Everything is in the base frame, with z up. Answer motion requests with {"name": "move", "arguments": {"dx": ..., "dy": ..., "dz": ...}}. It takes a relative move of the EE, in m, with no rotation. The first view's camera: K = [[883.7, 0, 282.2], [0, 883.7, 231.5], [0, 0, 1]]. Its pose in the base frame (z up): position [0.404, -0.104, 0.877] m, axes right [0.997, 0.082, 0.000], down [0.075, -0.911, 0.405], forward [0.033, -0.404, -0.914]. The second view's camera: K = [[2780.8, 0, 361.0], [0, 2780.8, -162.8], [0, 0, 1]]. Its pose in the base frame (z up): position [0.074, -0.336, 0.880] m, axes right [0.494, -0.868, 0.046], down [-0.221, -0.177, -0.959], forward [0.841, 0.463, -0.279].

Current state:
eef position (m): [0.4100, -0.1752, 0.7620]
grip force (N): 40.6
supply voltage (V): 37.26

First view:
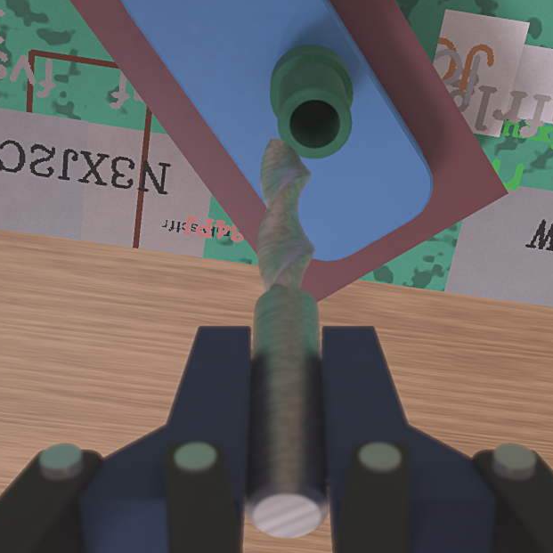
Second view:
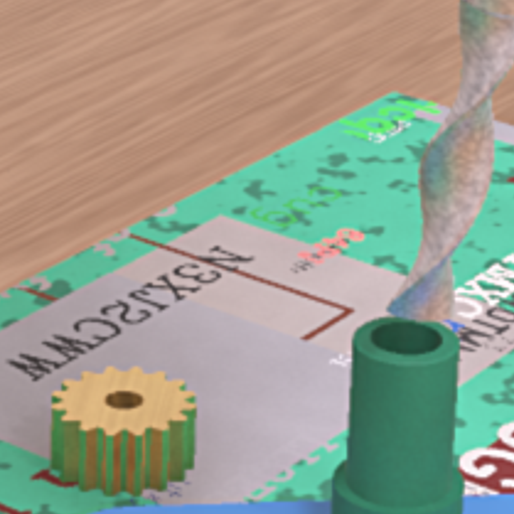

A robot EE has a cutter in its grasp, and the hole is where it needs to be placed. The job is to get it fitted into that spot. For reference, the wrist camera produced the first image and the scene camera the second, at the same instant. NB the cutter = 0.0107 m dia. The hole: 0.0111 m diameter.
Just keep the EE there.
{"name": "move", "arguments": {"dx": 0.0000, "dy": 0.0000, "dz": 0.0000}}
